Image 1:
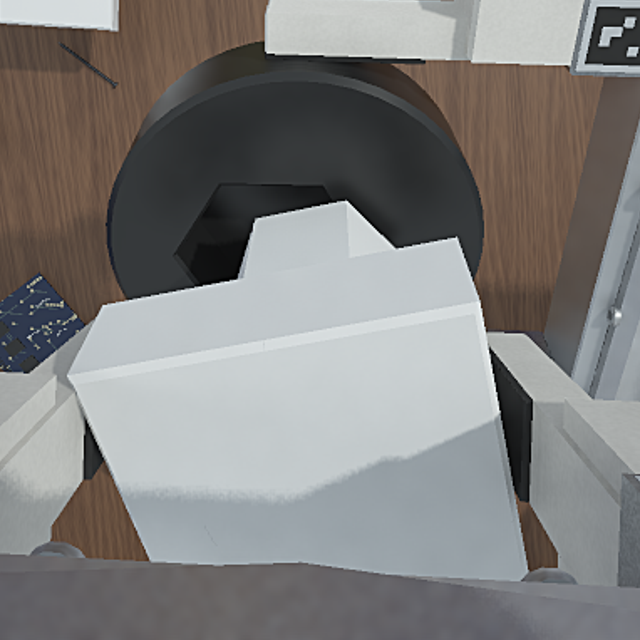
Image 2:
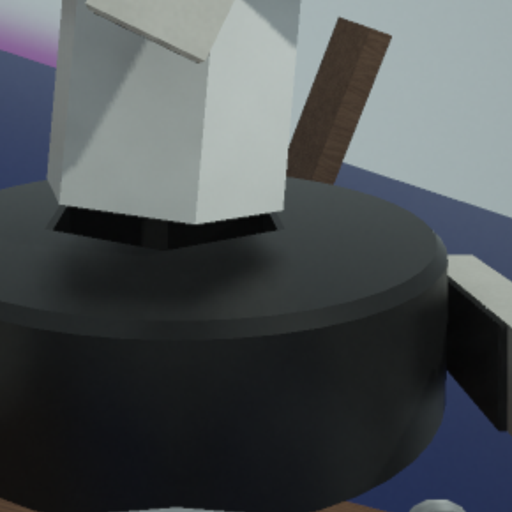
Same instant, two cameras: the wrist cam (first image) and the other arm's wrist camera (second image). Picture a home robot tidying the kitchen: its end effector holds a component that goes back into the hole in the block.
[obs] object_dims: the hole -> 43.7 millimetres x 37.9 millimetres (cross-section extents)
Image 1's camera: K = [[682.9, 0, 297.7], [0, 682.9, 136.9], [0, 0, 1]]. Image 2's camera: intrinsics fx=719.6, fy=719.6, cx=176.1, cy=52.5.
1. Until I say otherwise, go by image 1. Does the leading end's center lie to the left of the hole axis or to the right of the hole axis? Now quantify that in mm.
Right, 11 mm
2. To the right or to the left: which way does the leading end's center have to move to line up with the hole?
Left
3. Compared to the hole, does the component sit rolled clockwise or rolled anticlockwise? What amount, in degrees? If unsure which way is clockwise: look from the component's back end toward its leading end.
Anticlockwise, 15°
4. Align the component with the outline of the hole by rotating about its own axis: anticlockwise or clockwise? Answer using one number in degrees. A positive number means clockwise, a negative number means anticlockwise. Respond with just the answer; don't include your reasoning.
15
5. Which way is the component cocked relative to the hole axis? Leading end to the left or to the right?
Right
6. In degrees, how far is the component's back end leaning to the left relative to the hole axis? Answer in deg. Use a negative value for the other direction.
2
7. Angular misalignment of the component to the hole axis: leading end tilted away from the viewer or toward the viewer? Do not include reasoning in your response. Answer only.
Away
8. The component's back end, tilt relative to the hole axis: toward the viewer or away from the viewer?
Toward
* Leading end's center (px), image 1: (318, 277)
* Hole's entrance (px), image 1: (270, 258)
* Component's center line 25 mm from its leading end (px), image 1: (317, 349)
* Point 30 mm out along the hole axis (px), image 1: (265, 351)
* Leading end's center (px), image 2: (159, 193)
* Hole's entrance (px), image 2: (165, 211)
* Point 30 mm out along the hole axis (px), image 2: (165, 44)
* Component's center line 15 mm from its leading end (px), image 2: (167, 102)
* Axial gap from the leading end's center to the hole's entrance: 6 mm
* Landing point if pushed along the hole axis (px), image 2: (159, 228)
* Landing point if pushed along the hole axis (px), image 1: (318, 261)
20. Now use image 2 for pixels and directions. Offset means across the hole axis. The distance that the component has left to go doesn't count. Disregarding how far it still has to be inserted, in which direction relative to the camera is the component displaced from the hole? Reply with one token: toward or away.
toward
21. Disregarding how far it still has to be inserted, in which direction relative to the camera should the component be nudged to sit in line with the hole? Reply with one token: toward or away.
away
